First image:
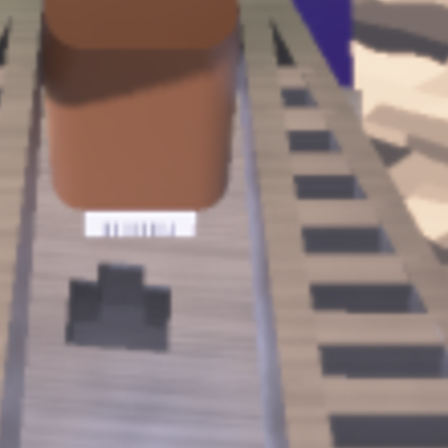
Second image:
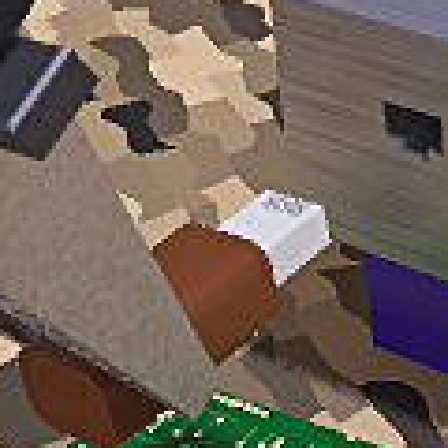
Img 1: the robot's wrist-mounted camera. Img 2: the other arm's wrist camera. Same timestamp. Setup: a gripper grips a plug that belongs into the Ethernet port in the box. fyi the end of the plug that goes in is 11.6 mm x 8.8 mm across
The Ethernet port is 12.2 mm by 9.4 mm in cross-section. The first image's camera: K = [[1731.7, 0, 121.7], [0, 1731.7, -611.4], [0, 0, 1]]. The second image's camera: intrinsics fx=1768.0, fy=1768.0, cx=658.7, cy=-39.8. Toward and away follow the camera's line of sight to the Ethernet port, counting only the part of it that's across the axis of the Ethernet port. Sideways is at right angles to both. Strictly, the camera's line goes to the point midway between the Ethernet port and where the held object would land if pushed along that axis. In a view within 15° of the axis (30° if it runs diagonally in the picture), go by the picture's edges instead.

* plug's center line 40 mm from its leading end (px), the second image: (109, 366)
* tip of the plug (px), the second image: (299, 215)
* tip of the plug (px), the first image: (139, 206)
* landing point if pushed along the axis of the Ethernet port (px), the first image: (140, 289)
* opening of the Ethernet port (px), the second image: (412, 127)
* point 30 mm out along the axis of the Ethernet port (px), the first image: (114, 219)
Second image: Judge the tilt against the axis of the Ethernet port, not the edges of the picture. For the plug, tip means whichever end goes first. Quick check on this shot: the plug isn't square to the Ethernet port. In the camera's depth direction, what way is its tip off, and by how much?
Toward the camera, 2°
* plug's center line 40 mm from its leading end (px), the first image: (140, 21)
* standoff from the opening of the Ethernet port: 26.1 mm
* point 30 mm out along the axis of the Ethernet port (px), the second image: (292, 215)
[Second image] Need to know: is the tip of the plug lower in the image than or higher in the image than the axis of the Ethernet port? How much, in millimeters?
lower, 0.6 mm
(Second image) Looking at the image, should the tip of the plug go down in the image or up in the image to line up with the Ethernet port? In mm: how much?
up, 0.6 mm
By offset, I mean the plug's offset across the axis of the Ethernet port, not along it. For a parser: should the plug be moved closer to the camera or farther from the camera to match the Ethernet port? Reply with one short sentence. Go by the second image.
It should be moved closer to the camera.
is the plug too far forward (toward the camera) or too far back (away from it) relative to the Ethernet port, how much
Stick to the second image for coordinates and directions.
too far back, 3.8 mm
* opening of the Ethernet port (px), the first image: (118, 315)
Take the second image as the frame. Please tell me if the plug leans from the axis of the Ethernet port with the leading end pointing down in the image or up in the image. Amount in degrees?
up, 2°
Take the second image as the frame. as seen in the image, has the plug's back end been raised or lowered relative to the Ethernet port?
it's been lowered.
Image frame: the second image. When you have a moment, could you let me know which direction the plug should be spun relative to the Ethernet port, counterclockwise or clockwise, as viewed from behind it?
Clockwise
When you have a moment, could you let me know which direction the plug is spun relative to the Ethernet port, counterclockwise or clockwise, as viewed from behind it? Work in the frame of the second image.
Counterclockwise
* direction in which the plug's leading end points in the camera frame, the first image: [0.00, 0.74, 0.67]
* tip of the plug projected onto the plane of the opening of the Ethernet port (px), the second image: (402, 139)
